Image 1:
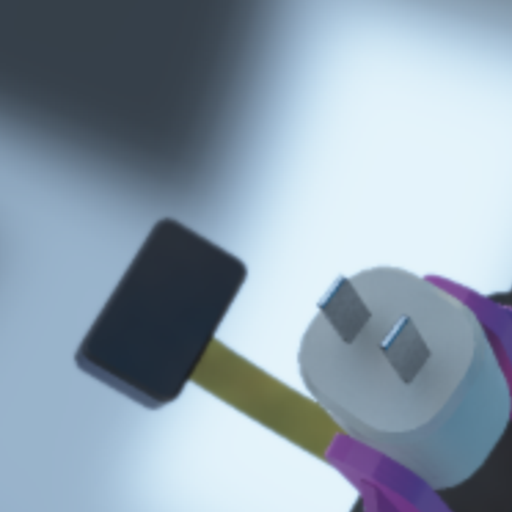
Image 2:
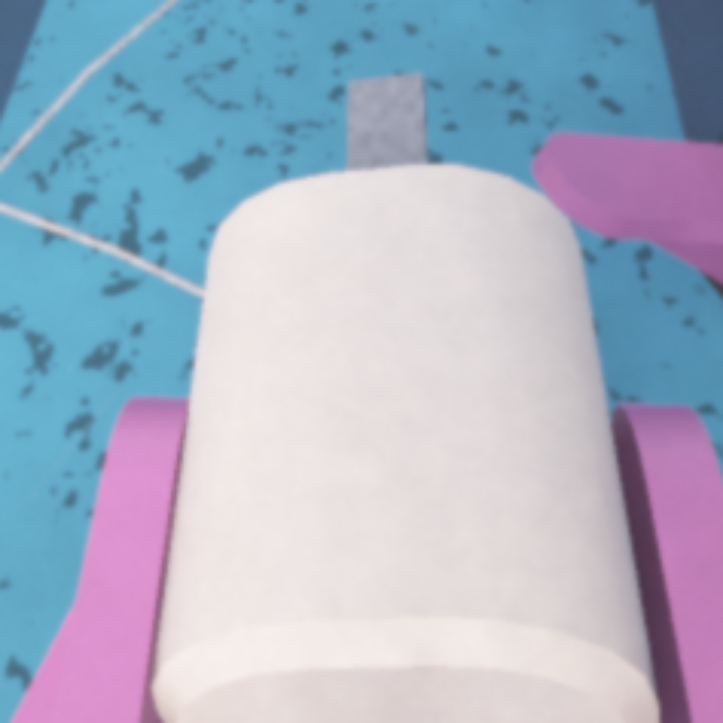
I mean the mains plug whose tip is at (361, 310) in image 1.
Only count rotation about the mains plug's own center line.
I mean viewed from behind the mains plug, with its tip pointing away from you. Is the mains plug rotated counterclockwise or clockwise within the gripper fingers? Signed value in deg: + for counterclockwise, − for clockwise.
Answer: 8
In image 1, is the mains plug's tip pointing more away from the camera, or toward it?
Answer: Toward
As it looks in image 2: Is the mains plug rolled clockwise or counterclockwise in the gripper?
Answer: Counterclockwise
